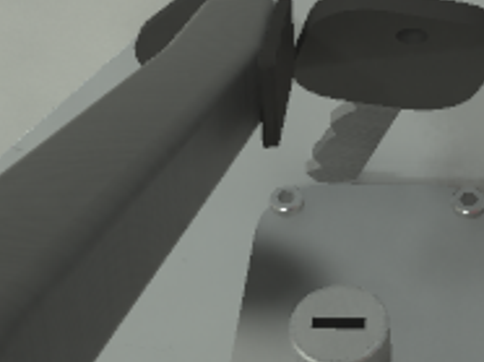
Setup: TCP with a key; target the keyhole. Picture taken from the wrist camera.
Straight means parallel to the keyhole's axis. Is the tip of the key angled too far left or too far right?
Too far left
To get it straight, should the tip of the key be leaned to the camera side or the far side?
Lean it 23° to the camera side.
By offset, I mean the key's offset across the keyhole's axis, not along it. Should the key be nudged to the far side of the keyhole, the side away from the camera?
No
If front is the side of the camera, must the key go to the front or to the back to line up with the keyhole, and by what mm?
To the front, 4.5 mm.
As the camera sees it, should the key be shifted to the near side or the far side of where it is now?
the near side
